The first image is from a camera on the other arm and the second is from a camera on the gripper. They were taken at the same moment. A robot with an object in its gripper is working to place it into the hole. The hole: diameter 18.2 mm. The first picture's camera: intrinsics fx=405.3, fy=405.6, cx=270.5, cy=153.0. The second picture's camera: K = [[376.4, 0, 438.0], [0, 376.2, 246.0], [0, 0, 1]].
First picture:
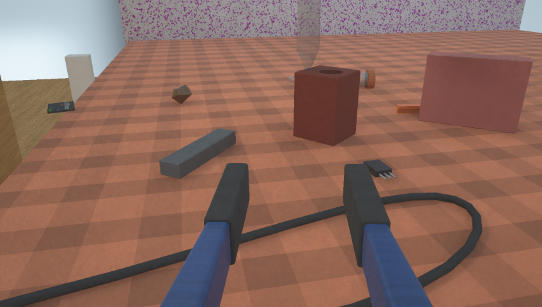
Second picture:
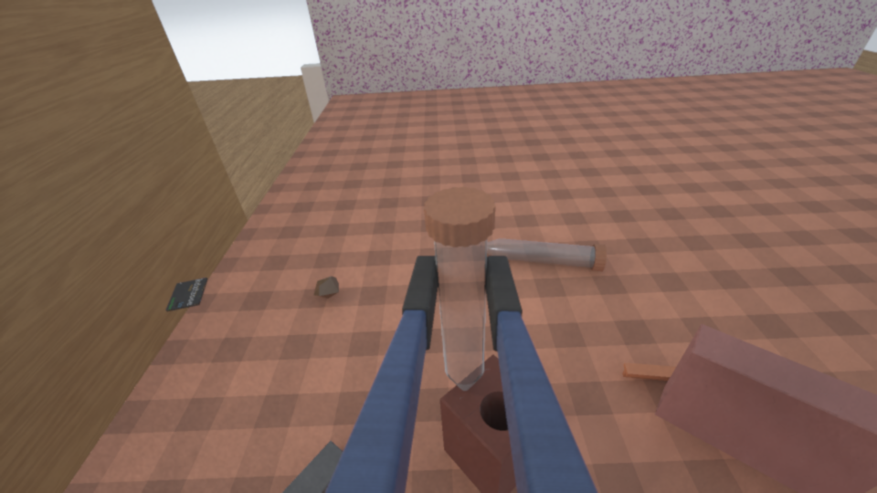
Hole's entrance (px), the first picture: (330, 71)
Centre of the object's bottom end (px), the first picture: (307, 69)
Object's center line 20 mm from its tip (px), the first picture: (308, 43)
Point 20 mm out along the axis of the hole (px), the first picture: (332, 44)
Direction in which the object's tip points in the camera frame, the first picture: [0.02, 0.92, 0.39]
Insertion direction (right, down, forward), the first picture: [0.00, 0.92, 0.38]
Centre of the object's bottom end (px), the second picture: (464, 386)
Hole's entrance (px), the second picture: (500, 410)
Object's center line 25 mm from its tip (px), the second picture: (463, 353)
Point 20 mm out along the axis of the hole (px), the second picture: (503, 384)
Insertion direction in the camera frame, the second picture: [0.05, 0.79, 0.62]
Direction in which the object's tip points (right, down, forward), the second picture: [0.06, 0.79, 0.62]
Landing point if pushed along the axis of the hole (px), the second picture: (464, 386)
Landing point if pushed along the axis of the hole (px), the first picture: (307, 69)
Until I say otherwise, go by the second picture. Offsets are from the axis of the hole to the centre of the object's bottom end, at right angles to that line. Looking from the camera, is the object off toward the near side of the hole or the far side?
Far side
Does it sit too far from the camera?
Yes.
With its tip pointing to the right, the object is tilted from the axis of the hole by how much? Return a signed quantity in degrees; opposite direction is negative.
1
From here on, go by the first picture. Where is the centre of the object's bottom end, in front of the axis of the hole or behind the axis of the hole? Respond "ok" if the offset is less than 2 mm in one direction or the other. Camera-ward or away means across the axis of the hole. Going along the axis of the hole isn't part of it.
Behind
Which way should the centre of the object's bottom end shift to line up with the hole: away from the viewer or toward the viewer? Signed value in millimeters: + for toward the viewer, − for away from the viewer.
7
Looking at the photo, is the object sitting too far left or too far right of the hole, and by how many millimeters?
Too far left, 18 mm
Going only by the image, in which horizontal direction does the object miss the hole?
Leftward
